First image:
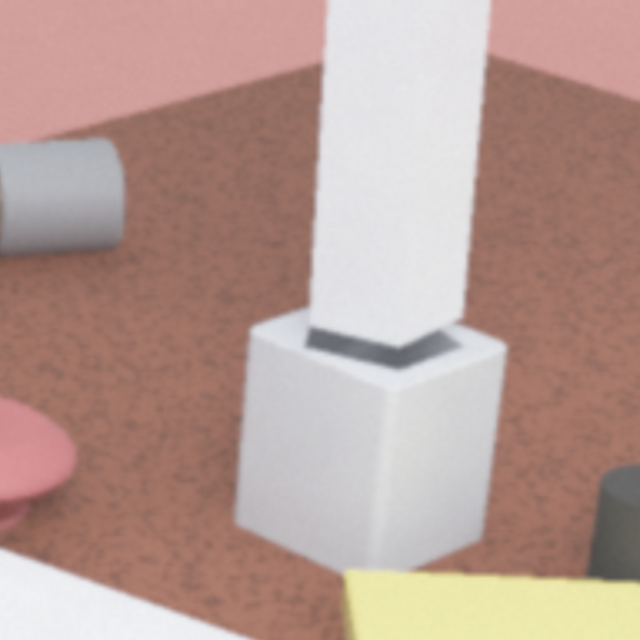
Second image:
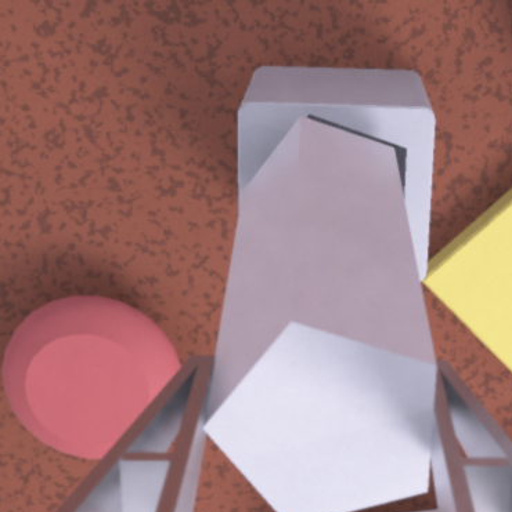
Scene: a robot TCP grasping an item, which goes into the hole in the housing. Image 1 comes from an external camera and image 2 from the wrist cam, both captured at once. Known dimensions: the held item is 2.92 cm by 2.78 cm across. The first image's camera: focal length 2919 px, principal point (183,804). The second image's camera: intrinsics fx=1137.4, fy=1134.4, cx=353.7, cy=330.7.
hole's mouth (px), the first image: (378,337)
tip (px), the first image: (380,310)
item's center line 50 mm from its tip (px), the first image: (398,52)
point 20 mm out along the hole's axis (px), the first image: (389,234)
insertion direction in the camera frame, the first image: [-0.07, 0.86, 0.51]
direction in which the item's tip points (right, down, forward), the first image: [-0.03, 0.82, 0.57]
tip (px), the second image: (325,192)
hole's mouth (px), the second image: (334,196)
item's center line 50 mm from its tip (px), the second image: (327,310)
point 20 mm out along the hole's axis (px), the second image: (334,227)
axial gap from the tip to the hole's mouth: 4 mm
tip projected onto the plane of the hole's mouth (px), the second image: (325,186)
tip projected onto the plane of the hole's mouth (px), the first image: (377,331)

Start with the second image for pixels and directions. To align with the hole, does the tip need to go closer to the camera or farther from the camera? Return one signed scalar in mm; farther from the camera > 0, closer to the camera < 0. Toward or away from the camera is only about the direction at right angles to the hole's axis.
2

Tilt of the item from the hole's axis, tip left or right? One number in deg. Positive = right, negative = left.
-1

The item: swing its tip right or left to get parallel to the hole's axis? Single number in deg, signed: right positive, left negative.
1

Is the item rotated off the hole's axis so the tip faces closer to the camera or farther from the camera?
closer

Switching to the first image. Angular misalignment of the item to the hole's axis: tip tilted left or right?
right

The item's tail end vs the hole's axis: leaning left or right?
left

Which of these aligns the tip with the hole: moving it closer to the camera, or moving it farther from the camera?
closer

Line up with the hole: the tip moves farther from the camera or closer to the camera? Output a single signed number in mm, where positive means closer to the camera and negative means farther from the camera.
3
